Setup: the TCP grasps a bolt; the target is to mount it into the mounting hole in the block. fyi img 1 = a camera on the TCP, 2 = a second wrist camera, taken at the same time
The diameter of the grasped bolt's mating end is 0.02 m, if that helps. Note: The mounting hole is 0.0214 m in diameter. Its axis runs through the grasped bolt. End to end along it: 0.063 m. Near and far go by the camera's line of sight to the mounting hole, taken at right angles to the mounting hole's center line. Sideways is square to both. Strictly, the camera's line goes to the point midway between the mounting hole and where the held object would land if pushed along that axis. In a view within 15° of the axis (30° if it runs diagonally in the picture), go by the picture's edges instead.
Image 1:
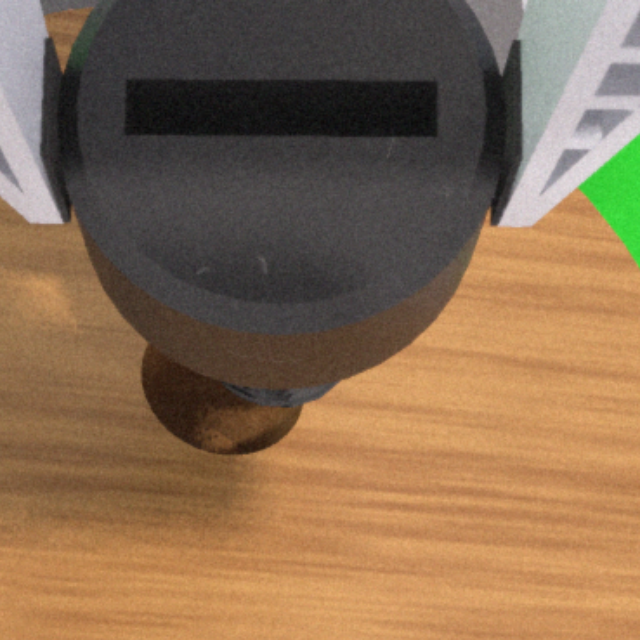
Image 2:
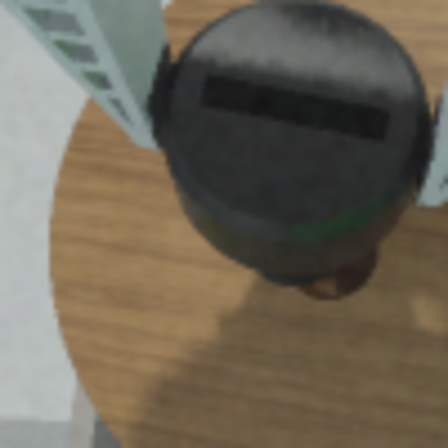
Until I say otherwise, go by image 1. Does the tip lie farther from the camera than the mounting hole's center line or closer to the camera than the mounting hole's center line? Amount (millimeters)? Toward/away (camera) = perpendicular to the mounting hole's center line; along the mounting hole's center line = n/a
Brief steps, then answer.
Image 1: tip at (278, 331), mounting hole at (223, 380)
Image 2: tip at (293, 240), mounting hole at (328, 249)
Let g be the gap along the axis, d the offset away from image 1's camera, and s the offset to the right in image 1
s ≈ 3.7 mm
In image 1 it looks 8.1 mm out along the axis: 0.53 g + 0.85 d - 0.01 s = 8.1
In image 2 it looks 0.7 mm across the axis (down is positive): 0.98 d - 0.21 s = 0.7
Solving: g = 12.9 mm, d = 1.5 mm
Answer: 1.5 mm farther
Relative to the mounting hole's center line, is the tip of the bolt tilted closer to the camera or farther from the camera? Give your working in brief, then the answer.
Tip at (278, 331)
50 mm back along its center line: (280, 168)
If it were straight, that would be at (406, 57)
The difference has a component of 131.2 px closer to the camera
At about 8.33 px/mm, that's 131.2 / 8.33 = 15.8 mm
Its back end leans asin(15.8 / 50) = 18° that way, so its tip points farther from the camera
Answer: Farther
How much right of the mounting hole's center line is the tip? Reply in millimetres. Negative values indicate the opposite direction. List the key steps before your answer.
Tip at (278, 331), mounting hole at (223, 380)
Gap along the axis ≈ 13.0 mm
Pushed straight in, it lands at (254, 383)
Its miss has a component of 28.9 px right
Scale that way ≈ 7.85 px/mm
Offset = 28.9 / 7.85 = 3.7 mm
Answer: 3.7
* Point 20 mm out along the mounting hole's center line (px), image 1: (259, 296)
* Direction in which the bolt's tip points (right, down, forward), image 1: [0.02, 0.18, 0.98]
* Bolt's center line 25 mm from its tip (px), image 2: (293, 198)
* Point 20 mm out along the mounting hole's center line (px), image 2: (302, 240)
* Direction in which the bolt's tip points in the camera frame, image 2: [0.02, 0.18, 0.98]
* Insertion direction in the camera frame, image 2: [0.30, -0.02, 0.95]
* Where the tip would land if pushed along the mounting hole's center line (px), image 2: (310, 246)
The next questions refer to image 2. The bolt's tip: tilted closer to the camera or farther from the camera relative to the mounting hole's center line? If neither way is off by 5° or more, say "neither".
Farther
